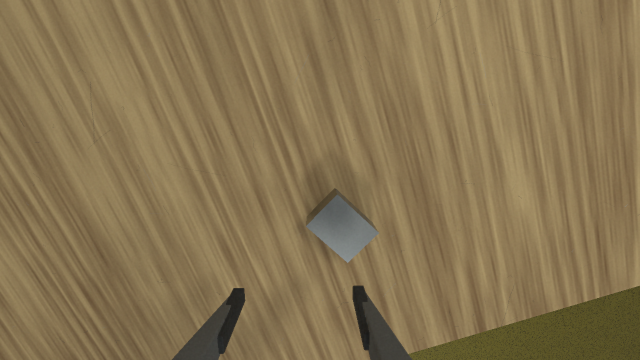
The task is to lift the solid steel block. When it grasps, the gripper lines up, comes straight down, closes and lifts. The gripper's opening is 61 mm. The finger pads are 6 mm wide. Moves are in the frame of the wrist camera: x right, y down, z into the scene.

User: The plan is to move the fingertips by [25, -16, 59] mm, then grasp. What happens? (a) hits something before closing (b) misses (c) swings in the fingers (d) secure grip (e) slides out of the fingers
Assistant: e
